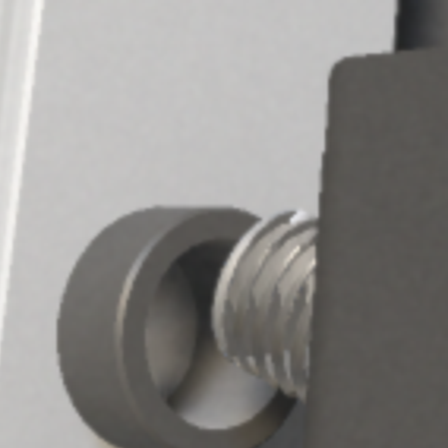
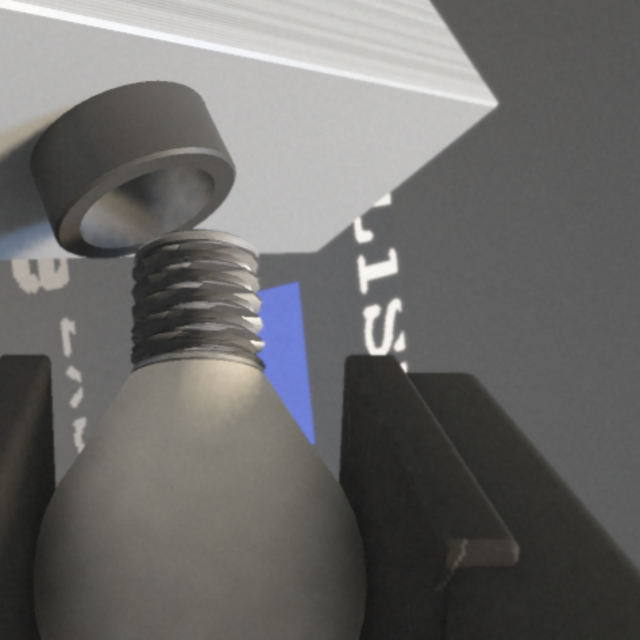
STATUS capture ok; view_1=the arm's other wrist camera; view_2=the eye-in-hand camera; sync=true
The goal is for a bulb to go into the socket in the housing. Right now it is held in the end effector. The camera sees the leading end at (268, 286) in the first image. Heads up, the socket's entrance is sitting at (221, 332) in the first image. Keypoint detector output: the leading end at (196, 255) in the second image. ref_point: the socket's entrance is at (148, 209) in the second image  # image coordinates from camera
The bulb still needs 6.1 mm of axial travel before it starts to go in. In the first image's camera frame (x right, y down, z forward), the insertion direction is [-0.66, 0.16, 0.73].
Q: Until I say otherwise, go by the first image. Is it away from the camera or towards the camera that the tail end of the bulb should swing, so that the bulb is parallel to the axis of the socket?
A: Towards

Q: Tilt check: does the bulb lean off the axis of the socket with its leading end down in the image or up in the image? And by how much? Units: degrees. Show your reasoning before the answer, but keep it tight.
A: Leading end at (268, 286)
10 mm back along its center line: (359, 329)
If it were straight, that would be at (347, 288)
The difference has a component of 40.9 px down in the image
At about 13.09 px/mm, that's 40.9 / 13.09 = 3.1 mm
Its tail end leans asin(3.1 / 10) = 18° that way, so its leading end points up in the image
Answer: Up, 18°

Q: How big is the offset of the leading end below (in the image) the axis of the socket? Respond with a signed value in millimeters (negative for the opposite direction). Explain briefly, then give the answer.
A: Leading end at (268, 286), socket at (221, 332)
Gap along the axis ≈ 6.1 mm
Pushed straight in, it lands at (224, 286)
Its miss has a component of 46.6 px up in the image
Scale that way ≈ 12.24 px/mm
Offset = 46.6 / 12.24 = 3.8 mm
Answer: -3.8
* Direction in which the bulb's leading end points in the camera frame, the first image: [-0.75, -0.19, 0.64]
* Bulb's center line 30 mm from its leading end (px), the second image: (198, 550)
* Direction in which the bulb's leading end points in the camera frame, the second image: [0.00, -0.89, 0.45]
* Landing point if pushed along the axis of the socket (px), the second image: (175, 209)

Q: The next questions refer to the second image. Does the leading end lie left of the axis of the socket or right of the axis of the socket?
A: Right
